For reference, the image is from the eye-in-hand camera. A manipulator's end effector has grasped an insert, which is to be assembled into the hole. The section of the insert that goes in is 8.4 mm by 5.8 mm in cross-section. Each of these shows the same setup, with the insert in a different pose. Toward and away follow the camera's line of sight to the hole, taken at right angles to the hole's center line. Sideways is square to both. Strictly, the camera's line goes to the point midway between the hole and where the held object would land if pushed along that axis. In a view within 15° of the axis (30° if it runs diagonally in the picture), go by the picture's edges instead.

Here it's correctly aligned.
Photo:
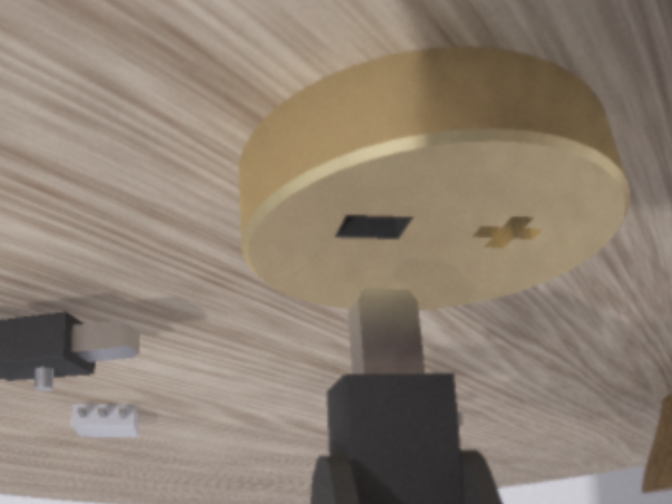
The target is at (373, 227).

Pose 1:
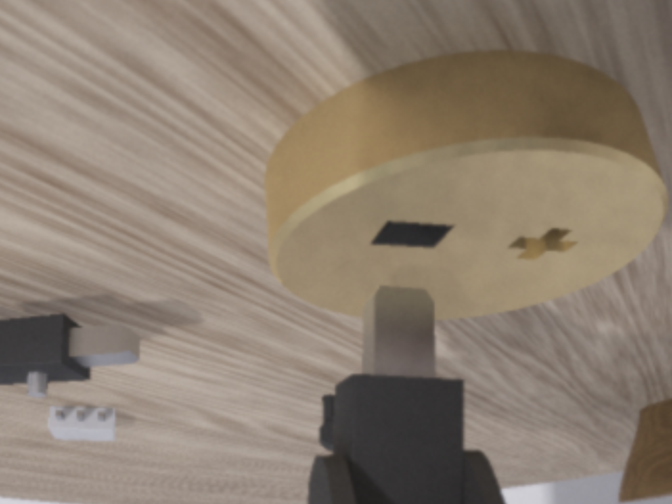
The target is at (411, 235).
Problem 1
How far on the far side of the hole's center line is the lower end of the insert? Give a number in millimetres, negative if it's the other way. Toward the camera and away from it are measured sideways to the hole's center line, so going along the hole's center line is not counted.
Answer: 1.9
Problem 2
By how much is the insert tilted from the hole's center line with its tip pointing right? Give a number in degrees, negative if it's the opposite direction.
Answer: 5
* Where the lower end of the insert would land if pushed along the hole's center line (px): (391, 243)

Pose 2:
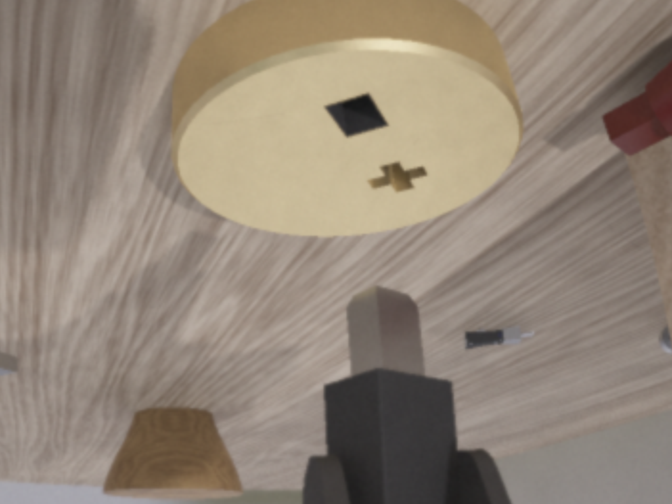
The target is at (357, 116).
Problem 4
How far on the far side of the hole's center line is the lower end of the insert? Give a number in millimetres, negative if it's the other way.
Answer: -0.2
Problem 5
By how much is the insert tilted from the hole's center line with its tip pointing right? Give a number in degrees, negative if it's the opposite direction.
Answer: 0
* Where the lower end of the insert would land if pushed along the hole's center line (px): (357, 115)

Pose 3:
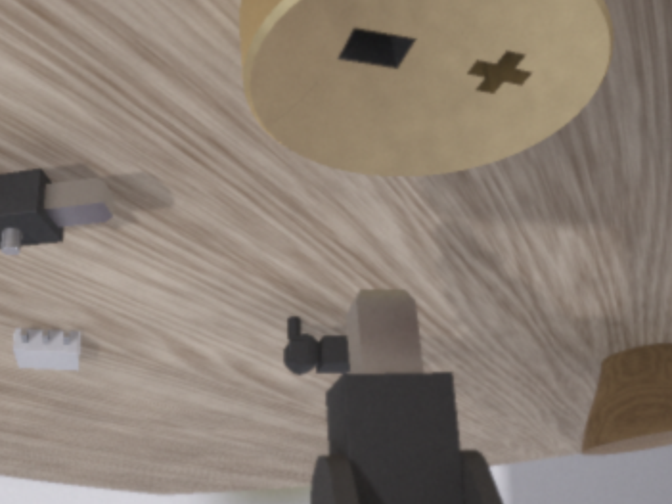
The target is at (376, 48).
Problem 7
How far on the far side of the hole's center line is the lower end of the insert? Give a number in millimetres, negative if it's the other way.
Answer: 9.3
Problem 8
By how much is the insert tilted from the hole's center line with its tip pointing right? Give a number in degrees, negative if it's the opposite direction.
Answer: -1
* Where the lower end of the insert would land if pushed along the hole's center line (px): (351, 90)

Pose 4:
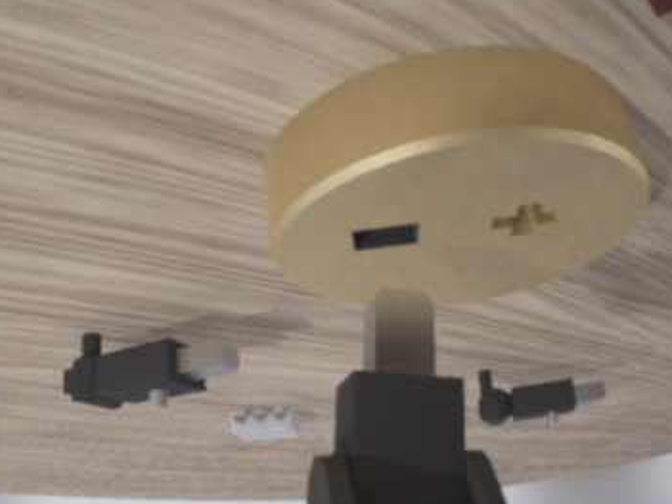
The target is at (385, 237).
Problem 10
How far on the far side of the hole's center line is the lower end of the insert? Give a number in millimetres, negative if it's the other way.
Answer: -4.1
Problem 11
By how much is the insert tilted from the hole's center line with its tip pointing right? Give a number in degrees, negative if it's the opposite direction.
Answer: 6
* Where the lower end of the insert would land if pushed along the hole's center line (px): (388, 225)
